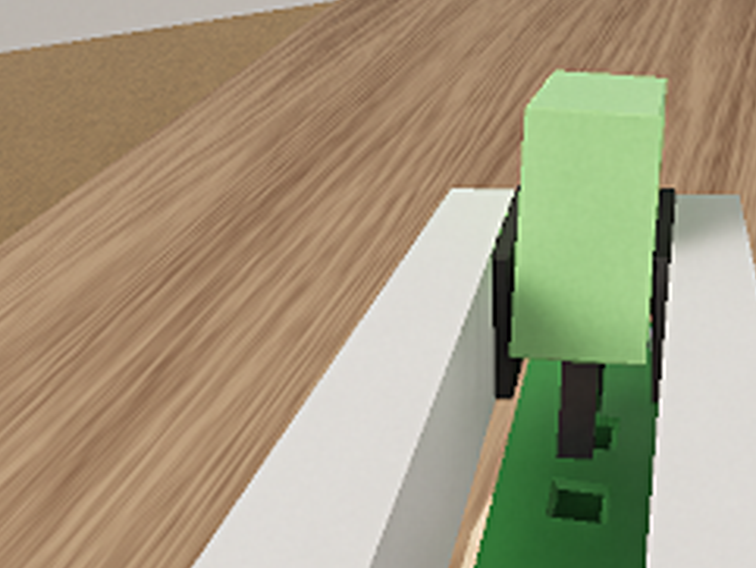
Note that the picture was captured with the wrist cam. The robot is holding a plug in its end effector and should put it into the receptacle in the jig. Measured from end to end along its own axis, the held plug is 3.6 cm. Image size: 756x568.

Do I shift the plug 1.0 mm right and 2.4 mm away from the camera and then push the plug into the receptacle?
No. That move goes the wrong way. Tilt the plug's tail end 4 deg right and 11 deg towards the camera, pivoting on its tip. Shift the plug 1.0 mm right and 2.4 mm towards the camera. Then slide it straight in.
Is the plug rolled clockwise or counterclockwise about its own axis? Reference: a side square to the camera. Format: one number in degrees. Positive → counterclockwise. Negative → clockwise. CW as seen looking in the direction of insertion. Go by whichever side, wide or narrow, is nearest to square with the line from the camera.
-3
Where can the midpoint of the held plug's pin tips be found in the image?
x=580, y=427
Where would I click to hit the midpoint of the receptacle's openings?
x=585, y=464
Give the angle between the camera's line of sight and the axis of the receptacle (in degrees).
55 deg
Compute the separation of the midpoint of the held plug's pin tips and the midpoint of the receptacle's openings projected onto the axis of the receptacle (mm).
2.7 mm
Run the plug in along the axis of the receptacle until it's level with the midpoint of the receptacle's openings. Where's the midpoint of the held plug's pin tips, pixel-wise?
x=577, y=449
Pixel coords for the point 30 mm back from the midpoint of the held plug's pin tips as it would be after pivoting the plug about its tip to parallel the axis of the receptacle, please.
x=616, y=166
